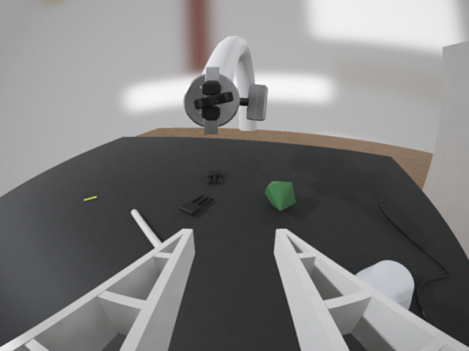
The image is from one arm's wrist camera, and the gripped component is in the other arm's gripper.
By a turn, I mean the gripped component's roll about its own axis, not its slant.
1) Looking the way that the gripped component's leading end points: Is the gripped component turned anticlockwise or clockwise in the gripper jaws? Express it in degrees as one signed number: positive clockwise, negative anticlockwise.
14
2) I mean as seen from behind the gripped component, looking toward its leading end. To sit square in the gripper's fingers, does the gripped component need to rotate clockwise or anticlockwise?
anticlockwise
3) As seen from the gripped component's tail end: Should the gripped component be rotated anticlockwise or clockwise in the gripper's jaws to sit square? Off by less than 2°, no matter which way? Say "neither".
anticlockwise
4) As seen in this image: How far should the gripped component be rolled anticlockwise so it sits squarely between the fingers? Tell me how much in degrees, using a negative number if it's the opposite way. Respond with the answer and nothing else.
-14
